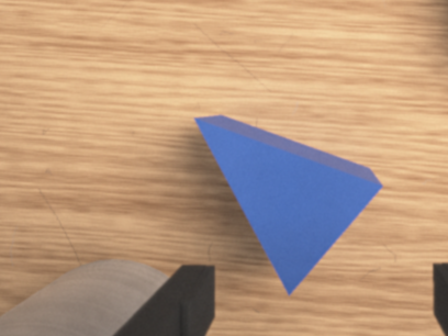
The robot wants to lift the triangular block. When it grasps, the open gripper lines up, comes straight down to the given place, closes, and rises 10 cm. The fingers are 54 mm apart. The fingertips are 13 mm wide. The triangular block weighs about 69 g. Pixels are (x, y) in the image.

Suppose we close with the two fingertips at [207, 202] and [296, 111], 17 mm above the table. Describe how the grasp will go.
It's held firmly, and lifts cleanly.
